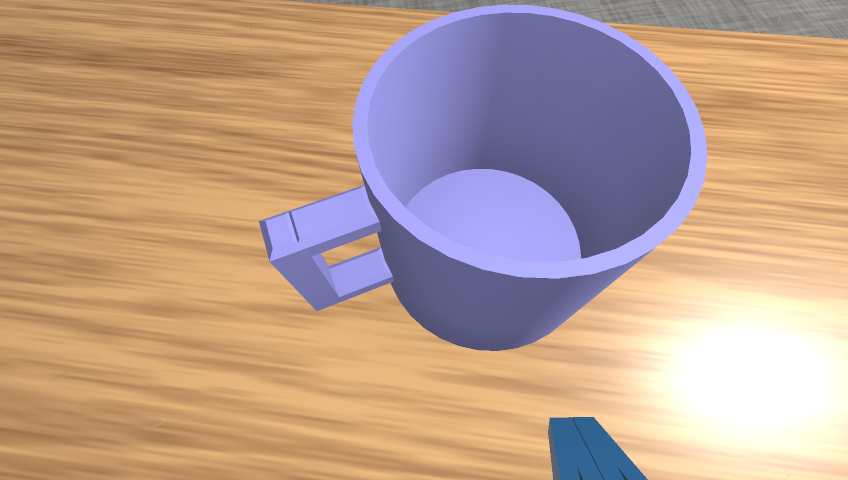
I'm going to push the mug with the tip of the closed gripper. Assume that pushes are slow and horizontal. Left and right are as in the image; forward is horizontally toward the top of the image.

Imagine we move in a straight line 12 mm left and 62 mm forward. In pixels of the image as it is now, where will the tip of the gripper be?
[492, 182]

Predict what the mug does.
It slides along with almost no turn.

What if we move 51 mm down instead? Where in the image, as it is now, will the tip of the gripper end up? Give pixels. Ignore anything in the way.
[521, 426]

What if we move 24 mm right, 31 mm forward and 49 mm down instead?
[580, 330]

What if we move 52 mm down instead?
[520, 425]

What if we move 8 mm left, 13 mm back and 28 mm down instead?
[514, 478]
